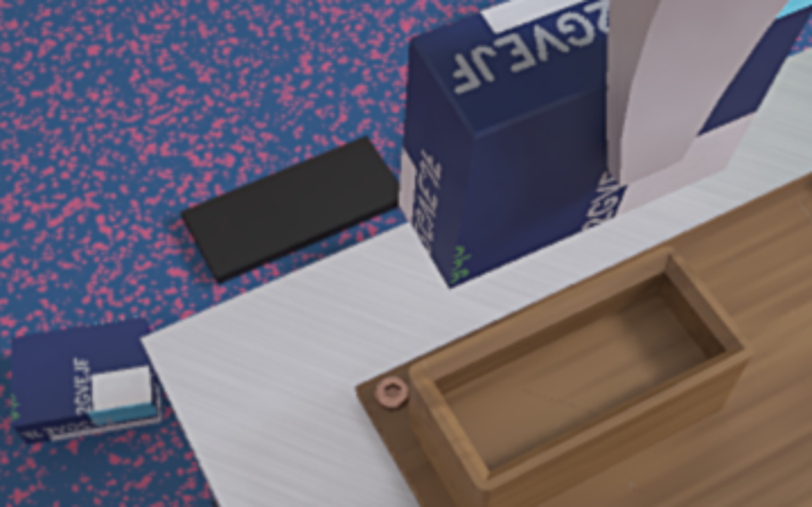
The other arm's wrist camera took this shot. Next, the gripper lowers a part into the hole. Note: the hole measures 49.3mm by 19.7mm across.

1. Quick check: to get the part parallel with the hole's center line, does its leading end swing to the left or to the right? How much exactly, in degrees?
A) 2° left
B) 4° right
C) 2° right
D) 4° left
B
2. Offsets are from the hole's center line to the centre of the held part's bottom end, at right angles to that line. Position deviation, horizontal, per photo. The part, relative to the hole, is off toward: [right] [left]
Left
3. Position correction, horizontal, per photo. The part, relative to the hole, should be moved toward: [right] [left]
Right
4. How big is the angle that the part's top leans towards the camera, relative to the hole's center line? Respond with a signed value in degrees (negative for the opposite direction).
4
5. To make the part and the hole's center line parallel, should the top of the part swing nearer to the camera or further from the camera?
further
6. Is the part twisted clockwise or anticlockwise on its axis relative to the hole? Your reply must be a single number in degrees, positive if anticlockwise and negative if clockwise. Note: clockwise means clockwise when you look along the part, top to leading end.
-1
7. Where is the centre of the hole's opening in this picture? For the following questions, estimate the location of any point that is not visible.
(582, 360)
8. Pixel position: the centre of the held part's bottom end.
(564, 188)
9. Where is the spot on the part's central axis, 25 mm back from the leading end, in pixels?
(602, 69)
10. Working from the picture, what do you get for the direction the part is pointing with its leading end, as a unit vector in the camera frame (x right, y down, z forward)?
[-0.06, 0.40, 0.91]
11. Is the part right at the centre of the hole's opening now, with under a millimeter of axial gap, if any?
no
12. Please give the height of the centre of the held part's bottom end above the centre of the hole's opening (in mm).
45.2 mm
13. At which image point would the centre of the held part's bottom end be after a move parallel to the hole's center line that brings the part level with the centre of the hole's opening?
(534, 350)
